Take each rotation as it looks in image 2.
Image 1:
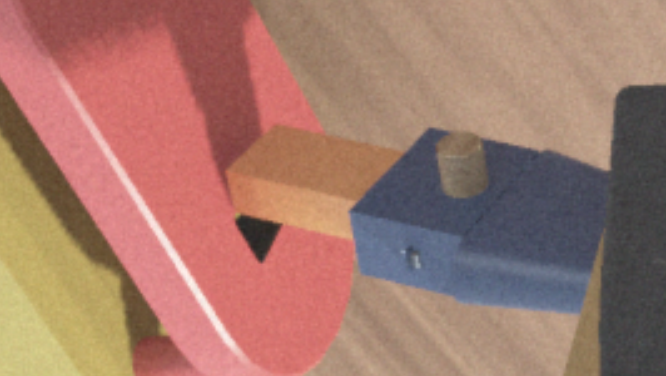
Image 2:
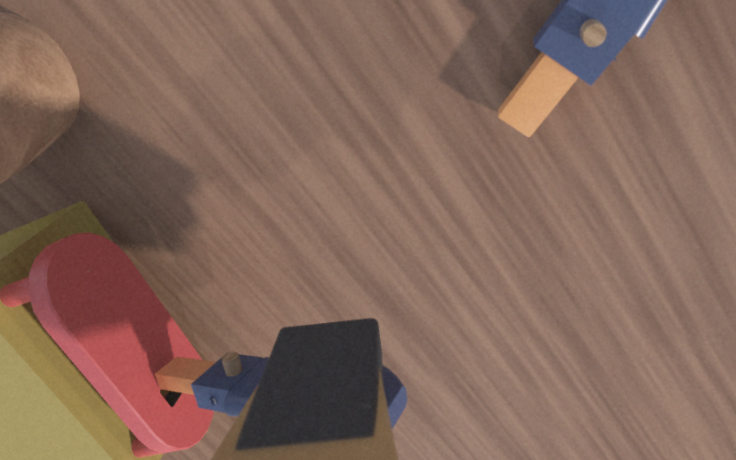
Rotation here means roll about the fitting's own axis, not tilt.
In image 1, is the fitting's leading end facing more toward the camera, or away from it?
Away
